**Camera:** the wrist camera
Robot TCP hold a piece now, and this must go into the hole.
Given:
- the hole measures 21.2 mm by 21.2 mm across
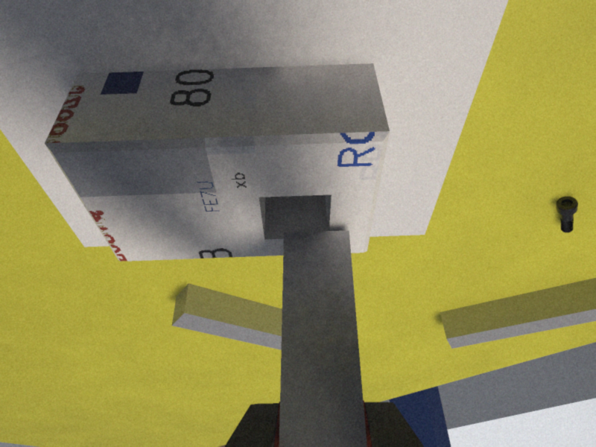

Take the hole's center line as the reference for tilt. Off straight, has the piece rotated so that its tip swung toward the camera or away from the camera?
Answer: Toward the camera
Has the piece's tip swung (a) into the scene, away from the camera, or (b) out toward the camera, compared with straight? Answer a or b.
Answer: b
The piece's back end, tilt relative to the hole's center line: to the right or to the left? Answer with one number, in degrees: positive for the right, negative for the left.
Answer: -1.8
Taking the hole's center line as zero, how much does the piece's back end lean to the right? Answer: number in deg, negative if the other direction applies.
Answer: -1.8
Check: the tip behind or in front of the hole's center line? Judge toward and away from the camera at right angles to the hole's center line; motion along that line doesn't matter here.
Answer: behind
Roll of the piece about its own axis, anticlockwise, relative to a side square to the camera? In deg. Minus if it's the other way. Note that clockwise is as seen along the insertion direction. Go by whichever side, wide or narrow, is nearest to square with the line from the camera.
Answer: 0.0
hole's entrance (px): x=295, y=218
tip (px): x=316, y=248
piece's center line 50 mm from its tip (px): x=321, y=406
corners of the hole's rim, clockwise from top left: x=258, y=197, x=331, y=194, x=328, y=237, x=264, y=239
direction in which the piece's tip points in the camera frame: [0.00, -0.82, 0.58]
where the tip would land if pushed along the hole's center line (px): x=316, y=244
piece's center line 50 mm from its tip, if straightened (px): x=327, y=404
